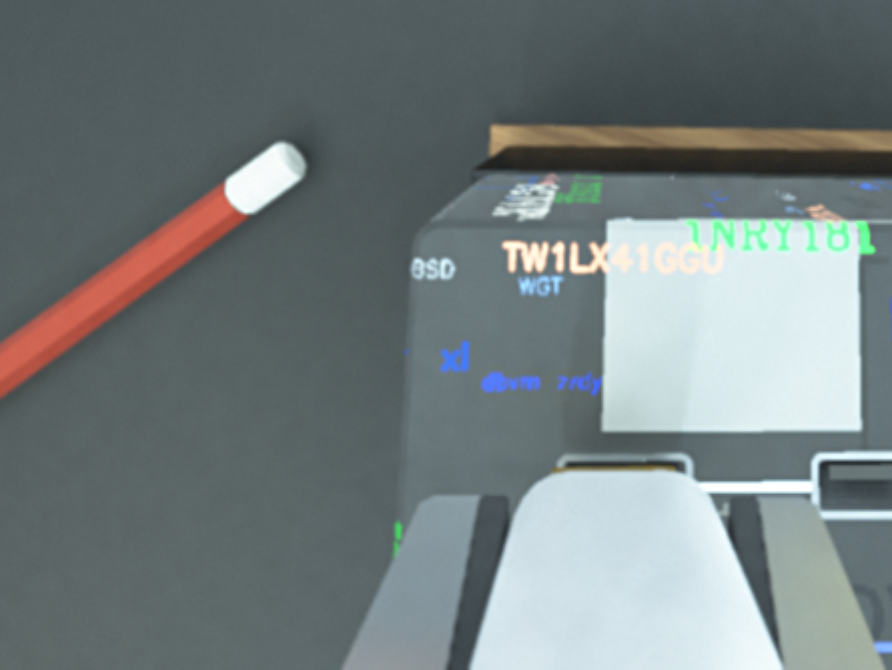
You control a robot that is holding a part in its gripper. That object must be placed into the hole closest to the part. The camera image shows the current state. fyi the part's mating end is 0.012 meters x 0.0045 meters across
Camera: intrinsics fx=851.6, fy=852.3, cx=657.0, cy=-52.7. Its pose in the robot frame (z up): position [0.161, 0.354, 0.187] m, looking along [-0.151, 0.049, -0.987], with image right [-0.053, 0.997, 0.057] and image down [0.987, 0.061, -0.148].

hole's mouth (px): (624,486)

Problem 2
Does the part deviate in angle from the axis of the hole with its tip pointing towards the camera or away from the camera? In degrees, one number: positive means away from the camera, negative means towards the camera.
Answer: 10

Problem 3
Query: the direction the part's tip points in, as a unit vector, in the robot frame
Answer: [0.17, 0.00, -0.99]
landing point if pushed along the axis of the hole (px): (613,478)

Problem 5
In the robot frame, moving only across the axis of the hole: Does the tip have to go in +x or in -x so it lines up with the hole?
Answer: +x

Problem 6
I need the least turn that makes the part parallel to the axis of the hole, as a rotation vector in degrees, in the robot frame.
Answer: [0, 10, 0]
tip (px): (613,492)
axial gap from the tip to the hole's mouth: 3 mm

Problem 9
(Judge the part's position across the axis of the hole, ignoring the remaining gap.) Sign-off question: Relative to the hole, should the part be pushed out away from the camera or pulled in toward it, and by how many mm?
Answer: Out away from the camera, 1 mm

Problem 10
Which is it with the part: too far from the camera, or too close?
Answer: Too close to the camera, 1 mm.
